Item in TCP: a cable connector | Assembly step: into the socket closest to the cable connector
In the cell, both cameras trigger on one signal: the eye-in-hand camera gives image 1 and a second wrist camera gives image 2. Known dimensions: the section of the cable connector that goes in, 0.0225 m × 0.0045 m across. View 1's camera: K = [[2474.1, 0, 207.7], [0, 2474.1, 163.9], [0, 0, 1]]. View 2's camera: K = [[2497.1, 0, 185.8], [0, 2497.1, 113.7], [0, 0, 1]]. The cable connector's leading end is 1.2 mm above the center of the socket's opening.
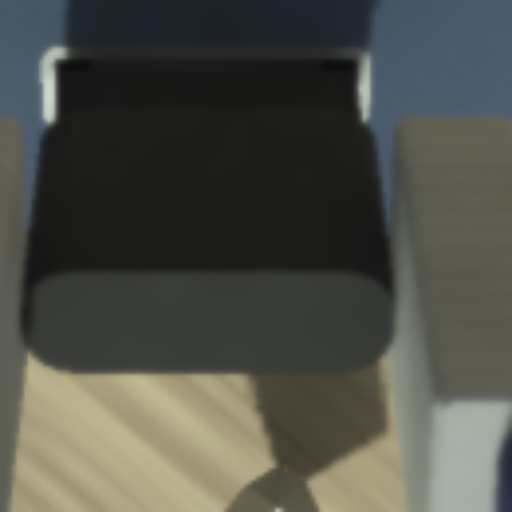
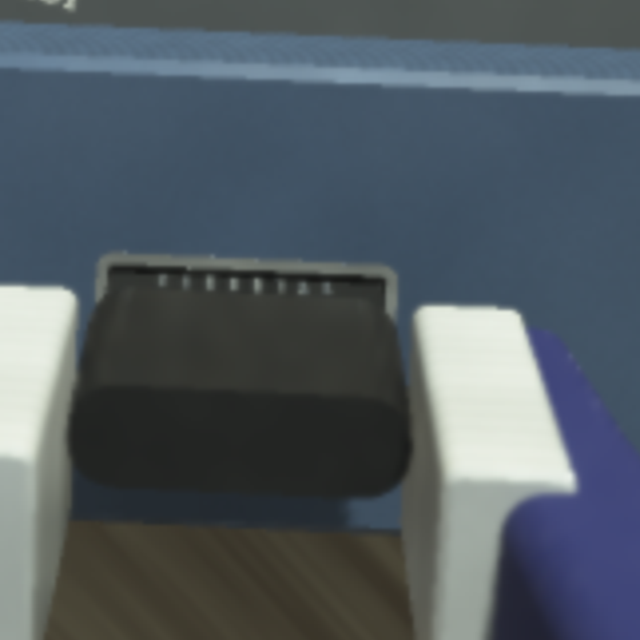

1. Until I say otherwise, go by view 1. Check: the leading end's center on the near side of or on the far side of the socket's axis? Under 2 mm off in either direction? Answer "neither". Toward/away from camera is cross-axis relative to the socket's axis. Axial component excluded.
neither
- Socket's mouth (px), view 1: (206, 88)
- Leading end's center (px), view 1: (208, 95)
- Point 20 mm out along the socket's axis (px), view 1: (205, 217)
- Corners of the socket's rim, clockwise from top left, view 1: (53, 57), (358, 57), (356, 117), (55, 117)
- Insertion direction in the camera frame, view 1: [0.00, -0.47, 0.88]
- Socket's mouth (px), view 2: (246, 299)
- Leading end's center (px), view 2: (244, 303)
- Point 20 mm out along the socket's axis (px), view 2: (243, 374)
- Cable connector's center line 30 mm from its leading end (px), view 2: (239, 426)
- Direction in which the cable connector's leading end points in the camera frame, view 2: [0.03, -0.22, 0.98]
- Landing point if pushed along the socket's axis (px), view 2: (244, 299)
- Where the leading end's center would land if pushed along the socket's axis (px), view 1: (208, 88)
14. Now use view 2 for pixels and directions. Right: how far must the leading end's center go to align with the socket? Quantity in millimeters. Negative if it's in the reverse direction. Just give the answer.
0
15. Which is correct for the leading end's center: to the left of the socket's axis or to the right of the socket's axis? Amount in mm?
0 mm
